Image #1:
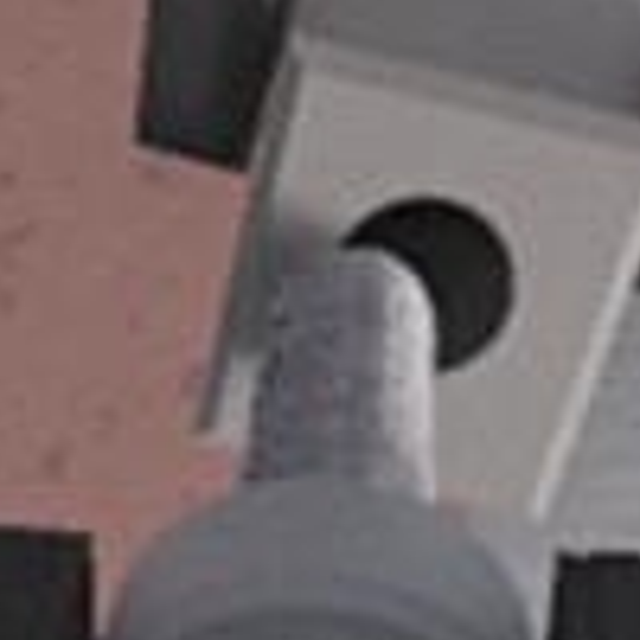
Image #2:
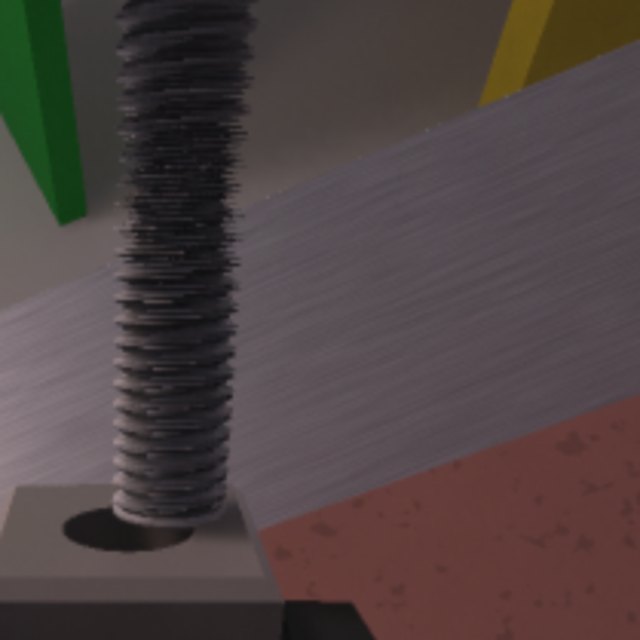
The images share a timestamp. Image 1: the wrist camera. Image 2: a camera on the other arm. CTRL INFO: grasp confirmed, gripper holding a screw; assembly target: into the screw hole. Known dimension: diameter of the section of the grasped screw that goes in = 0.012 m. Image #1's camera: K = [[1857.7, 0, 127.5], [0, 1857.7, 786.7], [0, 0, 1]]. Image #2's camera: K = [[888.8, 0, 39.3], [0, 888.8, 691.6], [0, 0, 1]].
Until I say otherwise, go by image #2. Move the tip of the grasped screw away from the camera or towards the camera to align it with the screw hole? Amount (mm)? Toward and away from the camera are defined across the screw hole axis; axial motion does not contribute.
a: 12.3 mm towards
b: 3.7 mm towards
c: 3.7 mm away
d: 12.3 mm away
b
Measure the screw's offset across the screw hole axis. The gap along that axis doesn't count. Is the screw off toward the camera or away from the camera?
away from the camera
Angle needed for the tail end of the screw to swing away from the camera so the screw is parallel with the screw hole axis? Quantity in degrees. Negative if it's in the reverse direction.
-1
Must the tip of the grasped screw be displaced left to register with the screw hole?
yes
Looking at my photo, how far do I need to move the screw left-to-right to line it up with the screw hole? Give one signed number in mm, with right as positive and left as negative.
-4.1 mm
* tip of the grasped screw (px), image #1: (349, 323)
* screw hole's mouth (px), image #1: (420, 289)
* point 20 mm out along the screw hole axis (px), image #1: (418, 402)
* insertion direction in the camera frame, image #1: [0.13, -0.57, 0.81]
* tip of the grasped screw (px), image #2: (168, 511)
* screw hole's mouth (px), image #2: (128, 527)
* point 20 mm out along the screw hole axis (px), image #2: (132, 315)
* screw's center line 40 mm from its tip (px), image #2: (185, 41)
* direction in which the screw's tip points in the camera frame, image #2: [0.04, 0.87, 0.48]
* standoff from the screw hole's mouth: 0.4 mm
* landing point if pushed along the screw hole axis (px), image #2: (168, 515)
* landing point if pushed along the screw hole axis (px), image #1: (349, 321)
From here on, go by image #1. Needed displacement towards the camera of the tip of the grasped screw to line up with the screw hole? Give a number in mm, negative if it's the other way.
2.6
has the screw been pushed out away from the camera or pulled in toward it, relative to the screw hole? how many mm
pushed out away from the camera, 2.6 mm
